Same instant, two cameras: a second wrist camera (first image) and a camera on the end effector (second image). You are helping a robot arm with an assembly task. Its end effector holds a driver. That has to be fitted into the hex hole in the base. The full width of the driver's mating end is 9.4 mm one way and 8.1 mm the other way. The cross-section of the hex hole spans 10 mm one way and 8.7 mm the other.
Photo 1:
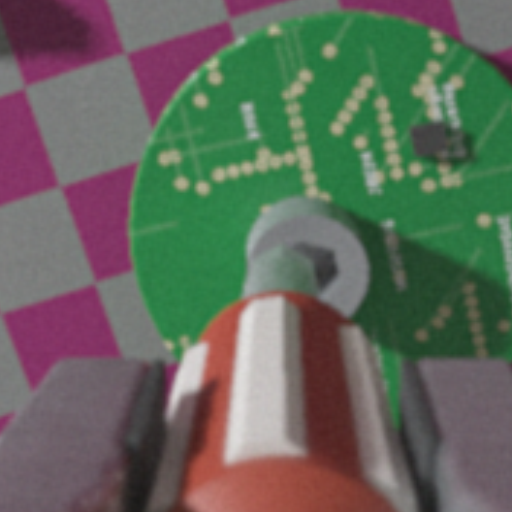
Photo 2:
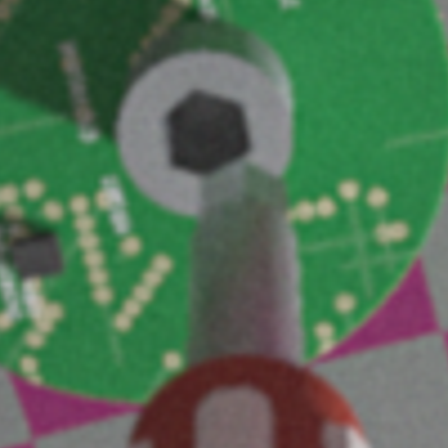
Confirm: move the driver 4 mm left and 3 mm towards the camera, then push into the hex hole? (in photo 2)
No. Swing the driver's rear end 4° towards the camera, pivoting on its tip. Twist it 13° counterclockwise, as seen from its rear end. Then make that move, and slide it straight in.
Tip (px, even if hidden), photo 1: [281, 278]
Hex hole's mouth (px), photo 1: [307, 274]
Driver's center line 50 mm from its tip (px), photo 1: [282, 386]
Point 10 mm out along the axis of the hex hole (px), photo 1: [309, 294]
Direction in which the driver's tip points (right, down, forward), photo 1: [0.00, -0.28, 0.96]
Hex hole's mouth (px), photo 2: [205, 135]
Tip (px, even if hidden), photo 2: [242, 201]
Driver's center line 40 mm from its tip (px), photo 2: [245, 409]
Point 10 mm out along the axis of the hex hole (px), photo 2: [203, 167]
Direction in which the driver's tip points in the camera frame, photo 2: [0.00, -0.58, 0.82]
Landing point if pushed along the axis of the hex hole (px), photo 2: [242, 162]
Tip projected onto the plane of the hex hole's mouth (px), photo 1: [280, 255]
